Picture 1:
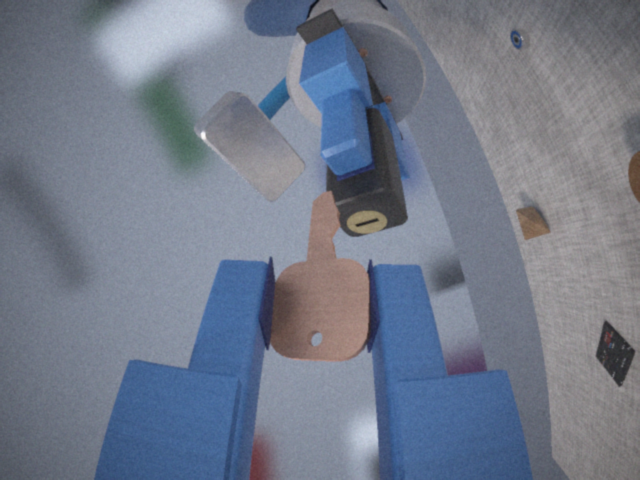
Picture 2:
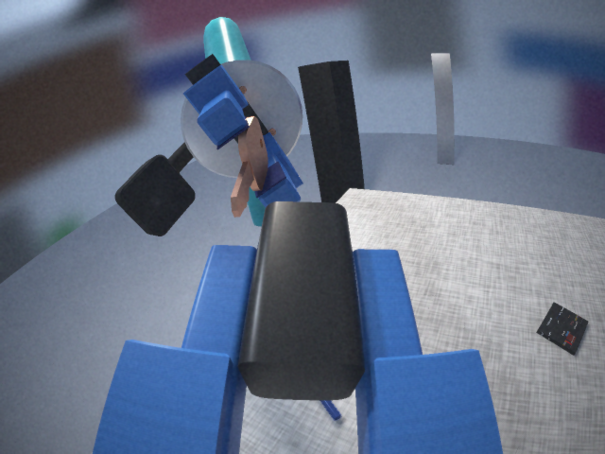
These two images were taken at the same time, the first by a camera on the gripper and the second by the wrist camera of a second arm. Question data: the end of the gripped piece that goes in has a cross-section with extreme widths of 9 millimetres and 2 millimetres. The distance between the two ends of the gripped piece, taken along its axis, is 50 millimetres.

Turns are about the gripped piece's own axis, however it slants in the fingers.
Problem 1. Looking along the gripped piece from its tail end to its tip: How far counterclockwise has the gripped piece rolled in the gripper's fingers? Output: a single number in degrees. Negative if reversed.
21.1
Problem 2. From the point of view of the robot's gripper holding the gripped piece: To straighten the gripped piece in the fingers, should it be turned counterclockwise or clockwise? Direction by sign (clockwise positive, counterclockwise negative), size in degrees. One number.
21.1
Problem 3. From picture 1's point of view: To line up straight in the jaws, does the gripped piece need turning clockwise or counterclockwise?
Clockwise
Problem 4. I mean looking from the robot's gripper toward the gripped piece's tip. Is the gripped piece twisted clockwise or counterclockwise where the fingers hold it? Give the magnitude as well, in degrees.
Counterclockwise, 21.1°
